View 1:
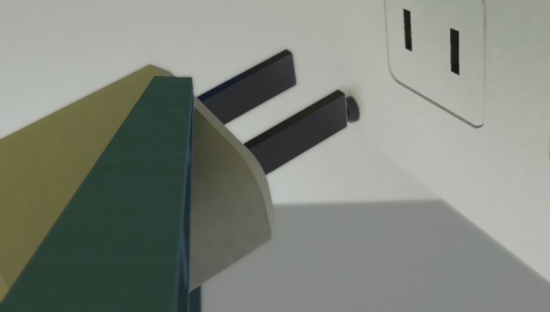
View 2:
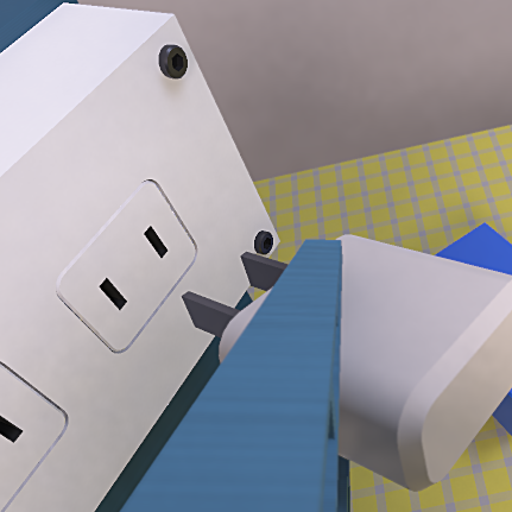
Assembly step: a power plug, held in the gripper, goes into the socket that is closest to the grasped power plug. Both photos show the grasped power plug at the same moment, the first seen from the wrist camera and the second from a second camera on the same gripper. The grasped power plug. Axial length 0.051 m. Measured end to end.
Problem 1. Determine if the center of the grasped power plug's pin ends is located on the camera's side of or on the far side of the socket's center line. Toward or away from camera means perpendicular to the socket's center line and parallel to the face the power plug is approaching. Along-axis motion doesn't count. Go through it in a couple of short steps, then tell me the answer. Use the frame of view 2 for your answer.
View 2: leading end at (219, 287), socket at (135, 267)
View 1: leading end at (318, 85), socket at (430, 40)
Let g be the gap along the axis, d the offset away from view 2's camera, and s the offset downward in view 2
s ≈ -0.6 mm
In view 2 it looks 13.3 mm out along the axis: 0.72 g + 0.69 d = 13.3
In view 1 it looks 1.6 mm across the axis (down is positive): -1.0 d - 0.07 s = 1.6
Solving: g = 20.0 mm, d = -1.6 mm
=> Camera's side

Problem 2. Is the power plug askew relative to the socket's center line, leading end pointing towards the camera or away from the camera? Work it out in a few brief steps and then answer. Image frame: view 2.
If it were straight, the power plug would be seen about 53° from end-on
It's seen about 42° from end-on
Its back end leans 53 - 42 = 11° towards the camera, so its leading end points away from the camera
=> Away

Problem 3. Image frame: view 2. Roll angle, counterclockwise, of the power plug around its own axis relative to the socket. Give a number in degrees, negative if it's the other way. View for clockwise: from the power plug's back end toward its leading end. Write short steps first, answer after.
Across its leading end, its midline runs from (186, 311) to (250, 266)
Matched to the socket, that would run from (191, 319) to (246, 258)
So it's rolled about 15° clockwise
=> -15
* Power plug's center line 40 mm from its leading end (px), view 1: (73, 224)
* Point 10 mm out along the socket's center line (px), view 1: (374, 57)
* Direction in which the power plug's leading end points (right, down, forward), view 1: [0.82, -0.48, 0.32]
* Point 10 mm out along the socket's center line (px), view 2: (178, 279)
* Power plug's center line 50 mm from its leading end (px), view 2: (476, 380)
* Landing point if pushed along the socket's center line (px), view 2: (130, 262)
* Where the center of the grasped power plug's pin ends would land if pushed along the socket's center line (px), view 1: (431, 50)

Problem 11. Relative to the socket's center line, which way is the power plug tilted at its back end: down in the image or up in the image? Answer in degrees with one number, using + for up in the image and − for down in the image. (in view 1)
-11

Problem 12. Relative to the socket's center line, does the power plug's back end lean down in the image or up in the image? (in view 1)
Down
